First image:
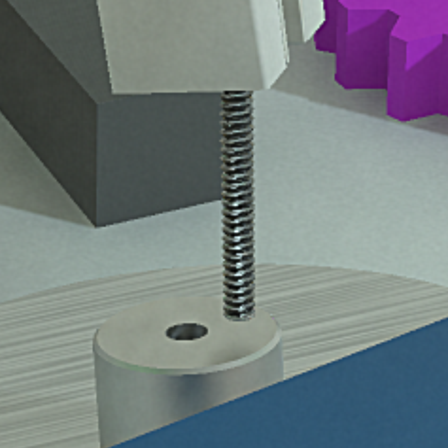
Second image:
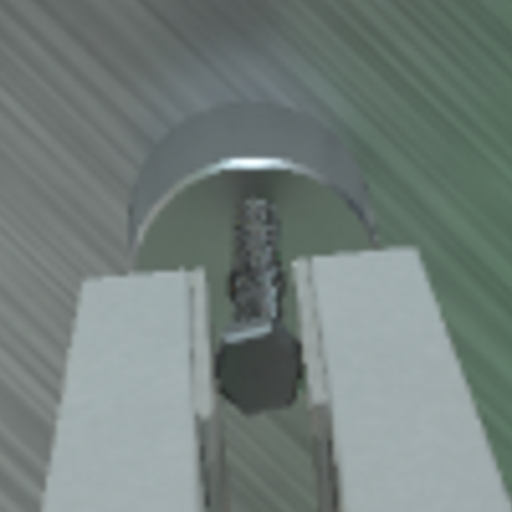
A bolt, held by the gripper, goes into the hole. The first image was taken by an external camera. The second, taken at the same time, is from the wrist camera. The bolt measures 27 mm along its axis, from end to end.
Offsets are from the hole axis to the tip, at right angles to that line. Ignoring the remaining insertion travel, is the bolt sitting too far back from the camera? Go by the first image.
No.
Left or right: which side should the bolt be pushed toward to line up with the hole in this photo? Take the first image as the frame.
left
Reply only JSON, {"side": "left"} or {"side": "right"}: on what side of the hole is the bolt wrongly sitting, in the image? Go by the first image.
{"side": "right"}
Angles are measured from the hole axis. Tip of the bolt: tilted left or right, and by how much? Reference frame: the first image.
Left by 3°
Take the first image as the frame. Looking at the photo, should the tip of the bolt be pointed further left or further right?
It should be pointed further right.
